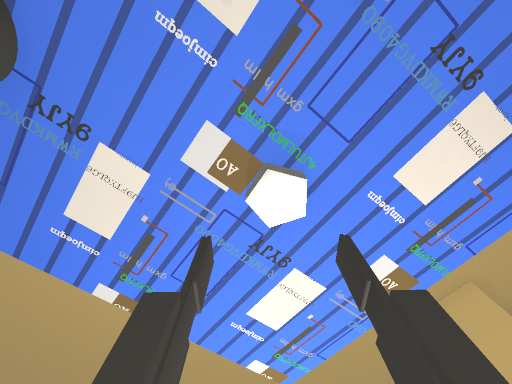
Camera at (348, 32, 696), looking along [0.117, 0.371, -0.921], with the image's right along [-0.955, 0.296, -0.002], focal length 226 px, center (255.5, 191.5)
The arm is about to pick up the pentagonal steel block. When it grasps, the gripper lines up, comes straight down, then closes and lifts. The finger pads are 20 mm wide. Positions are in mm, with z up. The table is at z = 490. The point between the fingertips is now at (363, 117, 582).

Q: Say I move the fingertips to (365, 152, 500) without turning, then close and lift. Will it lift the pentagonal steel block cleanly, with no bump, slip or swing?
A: No
